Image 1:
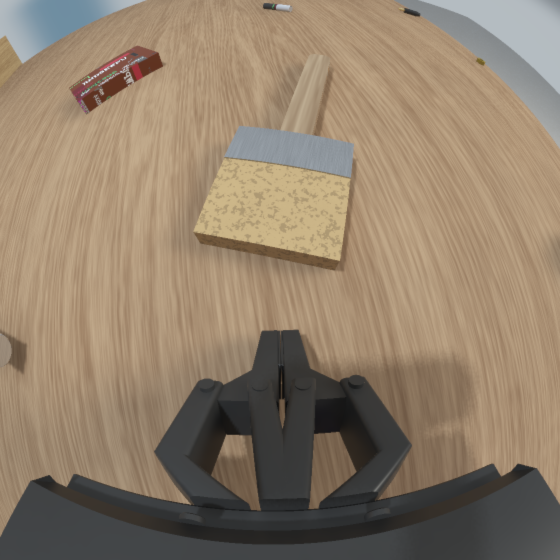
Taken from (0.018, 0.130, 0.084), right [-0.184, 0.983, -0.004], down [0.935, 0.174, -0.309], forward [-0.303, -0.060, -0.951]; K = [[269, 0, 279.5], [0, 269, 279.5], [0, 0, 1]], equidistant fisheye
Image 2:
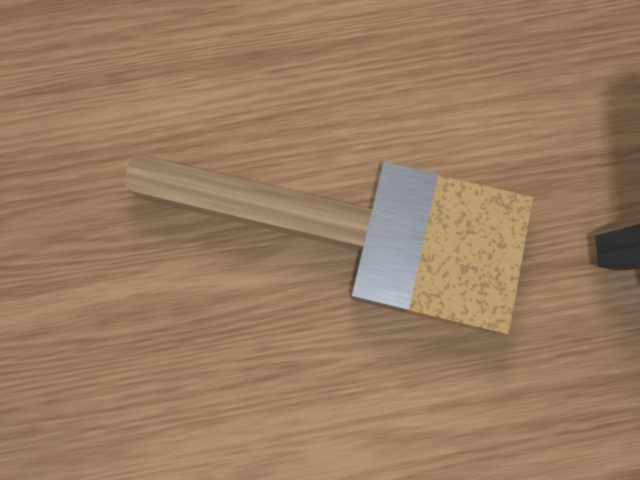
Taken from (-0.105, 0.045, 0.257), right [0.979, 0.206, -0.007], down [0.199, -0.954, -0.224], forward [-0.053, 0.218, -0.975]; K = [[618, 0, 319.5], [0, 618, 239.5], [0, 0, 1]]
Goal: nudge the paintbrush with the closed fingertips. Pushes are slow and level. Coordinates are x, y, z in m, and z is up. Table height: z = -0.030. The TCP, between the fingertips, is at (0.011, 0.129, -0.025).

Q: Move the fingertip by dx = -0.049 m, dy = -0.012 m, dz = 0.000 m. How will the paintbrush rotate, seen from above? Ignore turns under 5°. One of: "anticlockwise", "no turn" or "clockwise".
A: no turn

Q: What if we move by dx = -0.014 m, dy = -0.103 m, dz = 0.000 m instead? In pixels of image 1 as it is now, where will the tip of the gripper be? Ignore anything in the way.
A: (90, 271)

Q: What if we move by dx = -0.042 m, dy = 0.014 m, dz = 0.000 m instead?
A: (329, 256)

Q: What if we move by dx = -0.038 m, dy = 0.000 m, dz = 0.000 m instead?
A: (296, 260)

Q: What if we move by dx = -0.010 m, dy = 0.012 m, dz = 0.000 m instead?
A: (313, 329)

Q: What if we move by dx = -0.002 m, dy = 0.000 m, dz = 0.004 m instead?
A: (281, 341)

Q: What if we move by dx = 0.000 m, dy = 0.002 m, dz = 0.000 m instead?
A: (285, 348)
